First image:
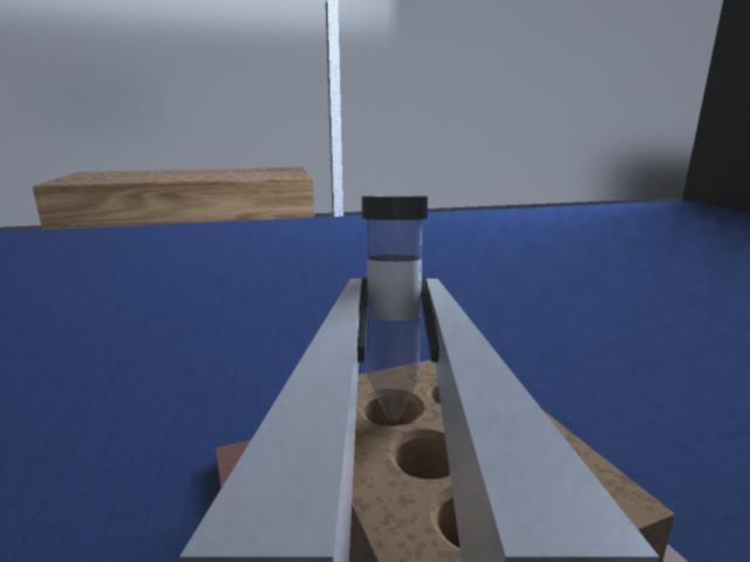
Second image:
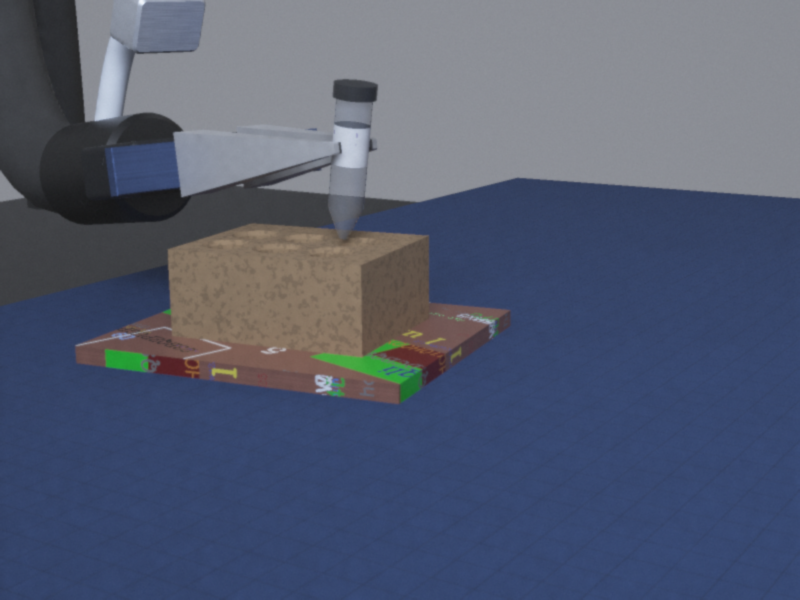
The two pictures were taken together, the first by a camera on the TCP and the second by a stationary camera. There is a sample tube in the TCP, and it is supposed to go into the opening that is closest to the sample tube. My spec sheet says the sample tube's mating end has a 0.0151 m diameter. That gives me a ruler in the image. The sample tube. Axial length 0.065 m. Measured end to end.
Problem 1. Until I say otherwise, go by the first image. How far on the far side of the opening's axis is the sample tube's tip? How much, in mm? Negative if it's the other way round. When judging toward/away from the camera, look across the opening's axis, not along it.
-7.6
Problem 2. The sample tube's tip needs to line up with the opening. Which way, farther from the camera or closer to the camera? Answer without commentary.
farther
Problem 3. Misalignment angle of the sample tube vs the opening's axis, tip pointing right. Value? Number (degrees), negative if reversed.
0
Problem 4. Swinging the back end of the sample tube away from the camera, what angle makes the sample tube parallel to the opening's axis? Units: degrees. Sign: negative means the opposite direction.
-8
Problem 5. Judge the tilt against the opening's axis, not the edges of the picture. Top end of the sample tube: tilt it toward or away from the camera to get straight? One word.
toward
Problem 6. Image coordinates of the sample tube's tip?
[393, 418]
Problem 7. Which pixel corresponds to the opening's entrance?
[391, 406]
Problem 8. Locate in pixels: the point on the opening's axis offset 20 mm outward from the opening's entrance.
[392, 348]
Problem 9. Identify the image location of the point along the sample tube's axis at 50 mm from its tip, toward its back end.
[394, 251]
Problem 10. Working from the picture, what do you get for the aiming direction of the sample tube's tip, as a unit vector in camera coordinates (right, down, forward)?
[0.00, 0.98, 0.19]
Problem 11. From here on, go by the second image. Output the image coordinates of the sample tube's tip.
[343, 238]
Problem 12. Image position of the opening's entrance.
[356, 242]
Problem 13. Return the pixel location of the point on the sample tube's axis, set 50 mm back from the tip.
[352, 120]
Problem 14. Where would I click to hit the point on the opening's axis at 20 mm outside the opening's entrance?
[355, 194]
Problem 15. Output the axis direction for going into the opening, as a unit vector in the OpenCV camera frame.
[0.01, 0.97, 0.23]
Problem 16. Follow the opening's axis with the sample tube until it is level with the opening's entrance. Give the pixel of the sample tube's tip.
[343, 240]
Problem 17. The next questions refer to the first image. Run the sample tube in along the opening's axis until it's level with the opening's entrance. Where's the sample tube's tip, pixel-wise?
[393, 420]
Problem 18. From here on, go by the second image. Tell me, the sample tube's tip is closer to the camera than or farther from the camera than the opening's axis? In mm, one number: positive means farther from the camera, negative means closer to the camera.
5.4
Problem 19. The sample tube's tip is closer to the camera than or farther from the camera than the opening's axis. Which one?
farther
